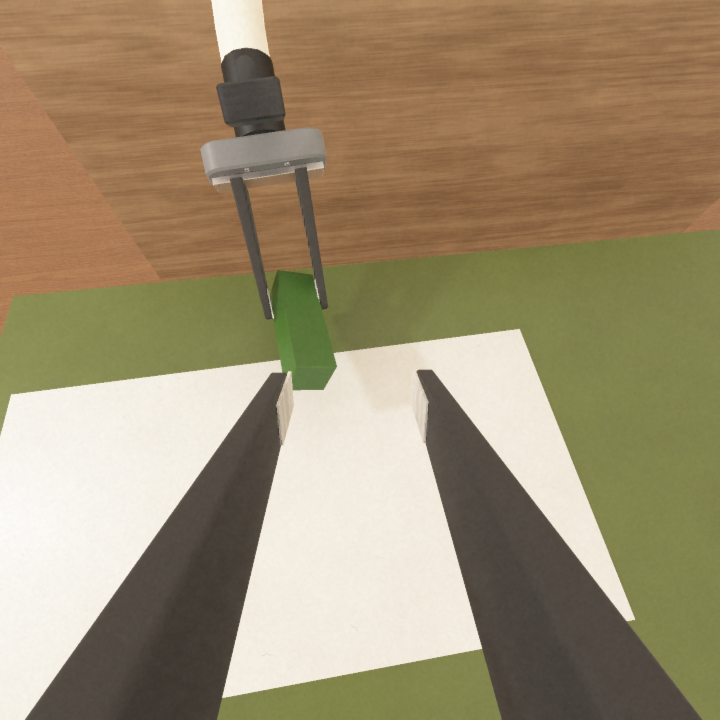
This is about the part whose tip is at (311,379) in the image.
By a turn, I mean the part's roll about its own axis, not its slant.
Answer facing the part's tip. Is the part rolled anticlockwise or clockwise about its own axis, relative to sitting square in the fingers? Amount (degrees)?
24° clockwise
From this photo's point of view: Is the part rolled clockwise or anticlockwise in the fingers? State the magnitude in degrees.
24° clockwise
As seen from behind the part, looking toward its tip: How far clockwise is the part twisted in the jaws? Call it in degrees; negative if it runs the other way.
-24
